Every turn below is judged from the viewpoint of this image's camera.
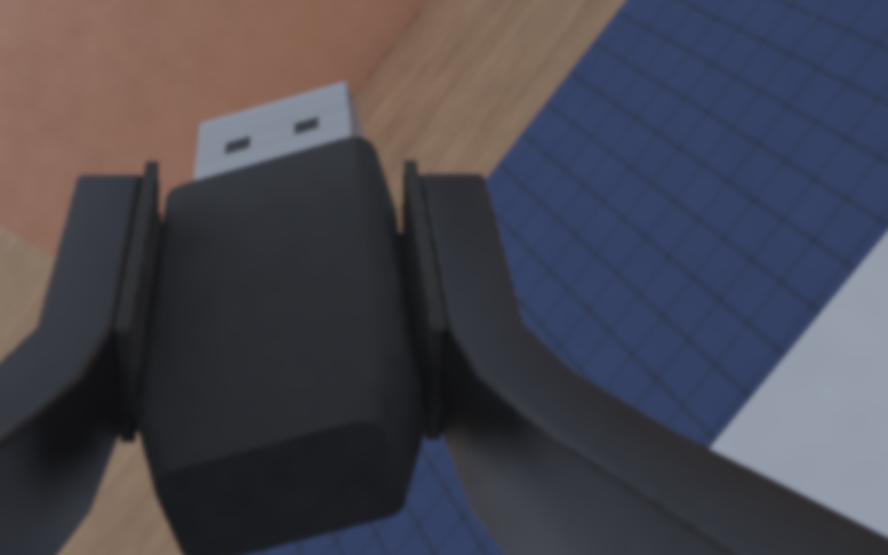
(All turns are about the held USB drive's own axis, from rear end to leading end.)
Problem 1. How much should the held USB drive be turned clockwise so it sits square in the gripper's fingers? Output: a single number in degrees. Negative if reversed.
18
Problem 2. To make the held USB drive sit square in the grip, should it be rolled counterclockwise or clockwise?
clockwise
